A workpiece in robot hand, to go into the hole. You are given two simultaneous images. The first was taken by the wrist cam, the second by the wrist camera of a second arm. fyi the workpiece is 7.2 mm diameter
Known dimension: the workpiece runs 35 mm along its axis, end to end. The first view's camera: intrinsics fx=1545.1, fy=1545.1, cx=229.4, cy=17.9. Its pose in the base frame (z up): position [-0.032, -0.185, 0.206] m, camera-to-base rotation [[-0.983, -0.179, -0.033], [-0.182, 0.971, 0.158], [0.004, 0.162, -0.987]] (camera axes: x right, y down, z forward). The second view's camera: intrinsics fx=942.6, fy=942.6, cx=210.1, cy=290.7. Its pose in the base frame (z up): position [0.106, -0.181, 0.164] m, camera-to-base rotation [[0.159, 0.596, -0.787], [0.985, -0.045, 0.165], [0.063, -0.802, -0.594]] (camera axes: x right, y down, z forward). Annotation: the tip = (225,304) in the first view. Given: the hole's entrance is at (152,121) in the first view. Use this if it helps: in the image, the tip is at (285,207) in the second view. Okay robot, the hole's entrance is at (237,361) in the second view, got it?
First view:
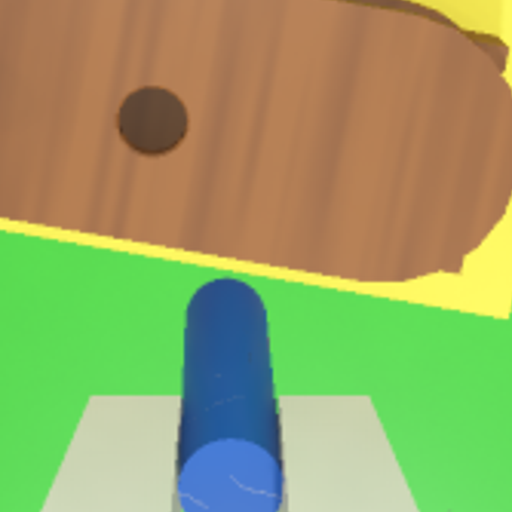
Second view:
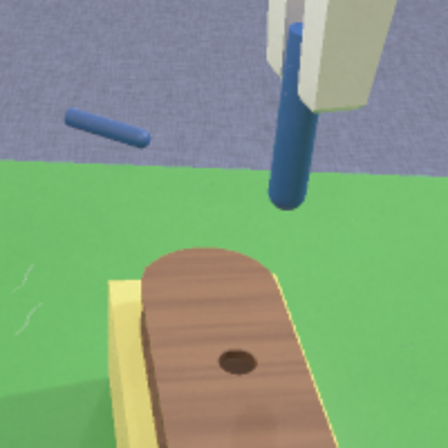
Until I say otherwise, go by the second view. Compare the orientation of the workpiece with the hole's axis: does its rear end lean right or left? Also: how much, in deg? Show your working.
Tip at (285,207)
20 mm back along its center line: (298,109)
If it were straight, that would be at (297,110)
The difference has a component of 1.4 px right
At about 5.7 px/mm, that's 1.4 / 5.7 = 0.2 mm
Its rear end leans asin(0.2 / 20) = 1° that way, so its tip points left
Final answer: Right, 1 degree
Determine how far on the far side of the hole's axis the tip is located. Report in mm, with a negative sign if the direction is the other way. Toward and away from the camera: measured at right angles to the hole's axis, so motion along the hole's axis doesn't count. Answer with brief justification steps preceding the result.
The second view: tip at (285,207), hole at (237,361)
The first view: tip at (225,304), hole at (152,121)
Let g be the gap along the axis, d the offset away from the second view's camera, and s the offset to the right in the second view
s ≈ 5.7 mm
In the second view it looks 29.6 mm out along the axis: 0.76 g + 0.65 d - 0.01 s = 29.6
In the first view it looks 9.8 mm across the axis (right is positive): 0.97 d - 0.25 s = 9.8
Solving: g = 29.1 mm, d = 11.6 mm
Final answer: 11.6
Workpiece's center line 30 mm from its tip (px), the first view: (230,457)
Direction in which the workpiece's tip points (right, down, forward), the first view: [-0.01, -0.18, 0.98]
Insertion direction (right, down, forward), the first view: [0.00, -0.16, 0.99]
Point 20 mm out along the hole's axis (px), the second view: (246,279)
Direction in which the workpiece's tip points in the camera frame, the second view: [-0.08, 0.81, 0.58]
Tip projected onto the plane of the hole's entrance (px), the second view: (269,328)
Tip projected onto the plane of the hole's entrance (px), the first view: (225,212)
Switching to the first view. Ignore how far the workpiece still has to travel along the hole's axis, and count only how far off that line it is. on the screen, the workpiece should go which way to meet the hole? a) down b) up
b
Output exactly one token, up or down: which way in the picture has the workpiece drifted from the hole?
down
